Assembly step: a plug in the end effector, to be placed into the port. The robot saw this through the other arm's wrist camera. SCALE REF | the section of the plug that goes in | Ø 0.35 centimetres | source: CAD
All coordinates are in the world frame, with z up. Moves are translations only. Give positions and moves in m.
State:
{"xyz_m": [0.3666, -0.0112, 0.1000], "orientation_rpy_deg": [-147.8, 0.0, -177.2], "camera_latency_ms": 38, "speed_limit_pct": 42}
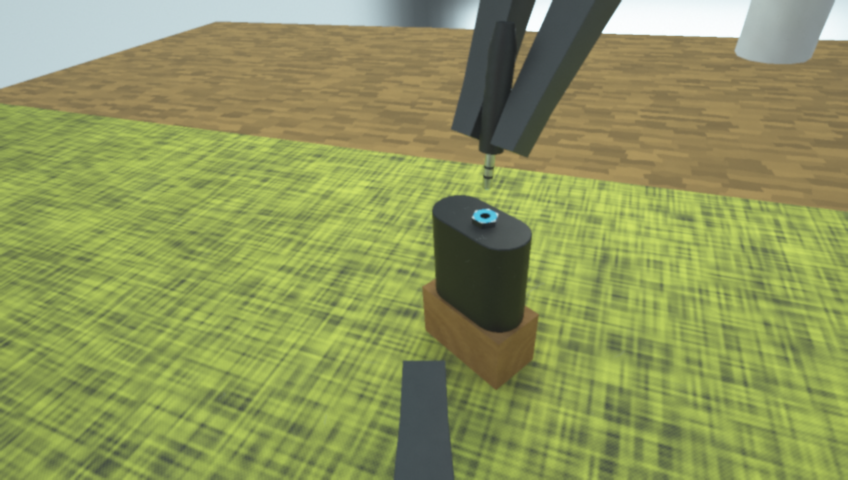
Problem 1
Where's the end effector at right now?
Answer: [0.3666, -0.0112, 0.1000]
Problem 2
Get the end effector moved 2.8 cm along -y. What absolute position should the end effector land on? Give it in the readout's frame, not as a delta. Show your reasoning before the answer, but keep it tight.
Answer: Now at [0.3666, -0.0112, 0.1000]
Move by [0.0000, -0.0280, 0.0000]
x: 0.3666 + 0.0000 = 0.3666
y: -0.0112 - 0.0280 = -0.0392
z: 0.1000 + 0.0000 = 0.1000
So: [0.3666, -0.0392, 0.1000]
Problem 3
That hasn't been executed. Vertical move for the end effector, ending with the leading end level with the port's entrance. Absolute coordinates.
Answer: [0.3666, -0.0112, 0.0884]
